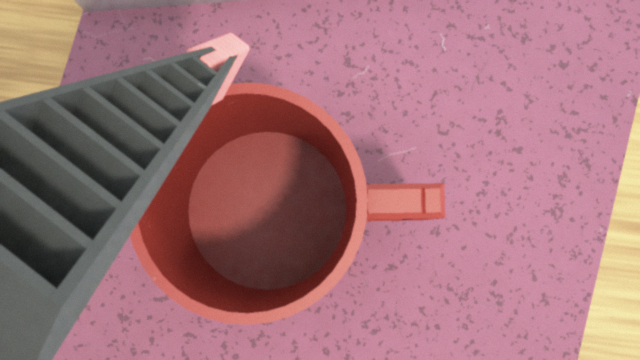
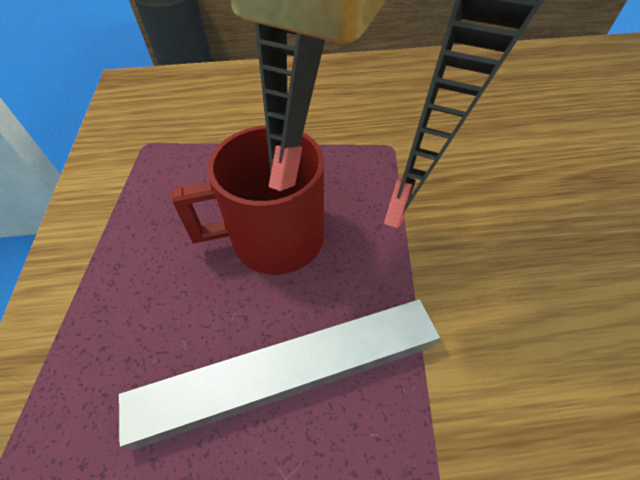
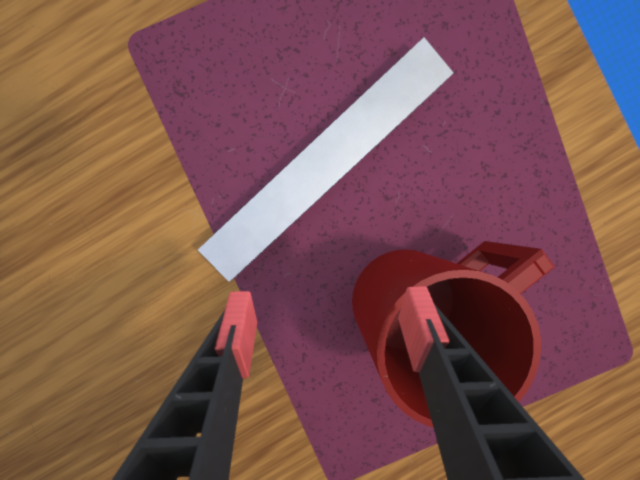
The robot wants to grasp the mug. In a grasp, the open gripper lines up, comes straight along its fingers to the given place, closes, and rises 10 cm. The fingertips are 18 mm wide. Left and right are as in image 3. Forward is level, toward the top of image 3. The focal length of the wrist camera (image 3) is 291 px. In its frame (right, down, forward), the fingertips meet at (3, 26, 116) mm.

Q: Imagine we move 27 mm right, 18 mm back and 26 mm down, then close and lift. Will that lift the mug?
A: Yes.

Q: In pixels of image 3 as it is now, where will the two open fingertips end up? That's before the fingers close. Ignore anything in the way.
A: (319, 326) and (438, 322)

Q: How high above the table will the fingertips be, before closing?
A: 72 mm

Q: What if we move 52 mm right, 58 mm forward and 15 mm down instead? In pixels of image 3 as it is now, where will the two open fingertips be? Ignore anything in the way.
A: (379, 166) and (511, 164)

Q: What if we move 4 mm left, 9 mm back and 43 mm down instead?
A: (261, 300) and (369, 297)

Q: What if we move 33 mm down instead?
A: (266, 287) and (381, 284)

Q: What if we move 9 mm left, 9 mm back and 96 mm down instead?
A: (267, 278) and (348, 276)

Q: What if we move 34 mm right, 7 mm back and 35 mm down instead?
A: (333, 298) and (445, 295)

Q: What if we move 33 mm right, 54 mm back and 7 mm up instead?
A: (338, 448) and (487, 441)

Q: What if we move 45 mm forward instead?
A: (252, 191) and (404, 189)

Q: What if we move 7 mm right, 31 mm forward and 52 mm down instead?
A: (283, 224) and (386, 222)
